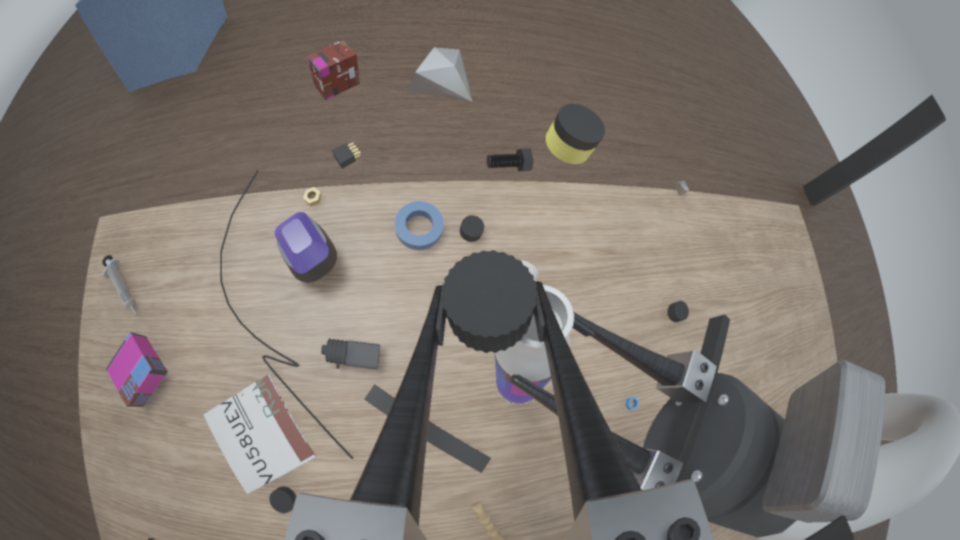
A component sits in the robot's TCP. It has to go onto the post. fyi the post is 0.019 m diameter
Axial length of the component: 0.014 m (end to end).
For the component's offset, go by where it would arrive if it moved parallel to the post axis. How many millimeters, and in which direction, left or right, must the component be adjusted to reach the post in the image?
14 mm, right
